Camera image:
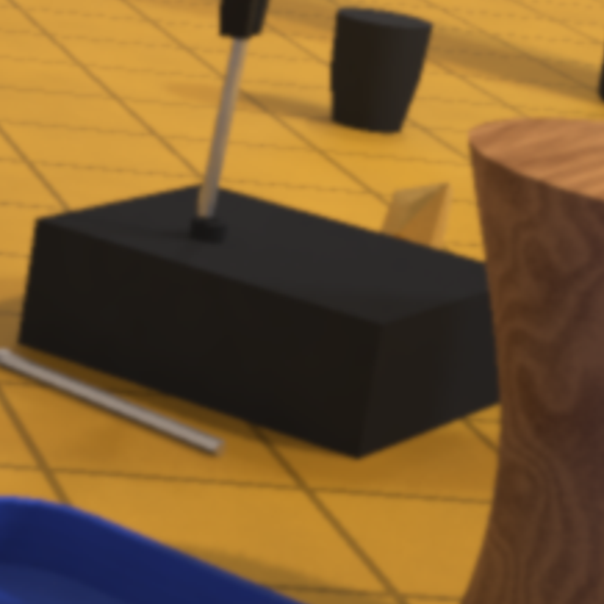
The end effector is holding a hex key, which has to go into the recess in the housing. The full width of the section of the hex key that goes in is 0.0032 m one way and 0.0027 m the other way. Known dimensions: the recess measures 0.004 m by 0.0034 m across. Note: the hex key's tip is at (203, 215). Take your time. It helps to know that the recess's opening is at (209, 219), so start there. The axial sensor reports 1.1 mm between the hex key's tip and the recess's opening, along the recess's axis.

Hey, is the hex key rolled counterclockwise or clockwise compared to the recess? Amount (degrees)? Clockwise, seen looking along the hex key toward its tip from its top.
Hard to tell from this view: probably between 17 degrees clockwise and 58 degrees counterclockwise. I'd look again from closer, or from another side.
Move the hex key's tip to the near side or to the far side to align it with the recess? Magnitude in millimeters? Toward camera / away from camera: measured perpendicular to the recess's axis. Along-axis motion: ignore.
Hard to tell from this view: probably between 0.0 mm and 10.0 mm to the far side. I'd look again from closer, or from another side.
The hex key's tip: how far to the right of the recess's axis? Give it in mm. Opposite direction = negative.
-1.2
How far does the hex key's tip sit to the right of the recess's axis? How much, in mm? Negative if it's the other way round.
-1.2
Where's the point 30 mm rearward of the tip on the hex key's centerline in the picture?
(236, 59)
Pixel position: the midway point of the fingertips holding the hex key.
(240, 35)
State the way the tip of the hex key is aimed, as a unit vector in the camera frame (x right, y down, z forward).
[-0.16, 0.96, 0.23]
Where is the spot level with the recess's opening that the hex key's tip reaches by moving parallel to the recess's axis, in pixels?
(202, 221)
